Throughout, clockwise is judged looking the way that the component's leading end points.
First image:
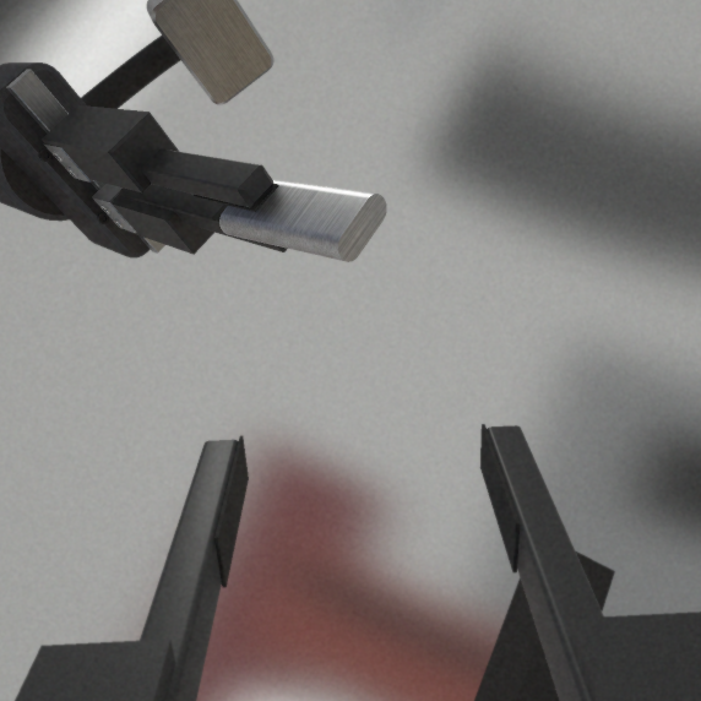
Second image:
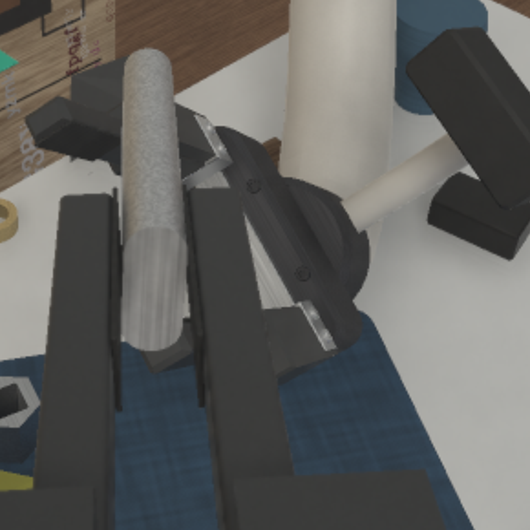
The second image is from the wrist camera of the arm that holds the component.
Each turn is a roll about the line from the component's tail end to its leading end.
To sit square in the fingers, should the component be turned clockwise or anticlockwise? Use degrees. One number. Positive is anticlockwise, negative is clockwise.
+5

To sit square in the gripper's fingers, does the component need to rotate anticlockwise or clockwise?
Anticlockwise
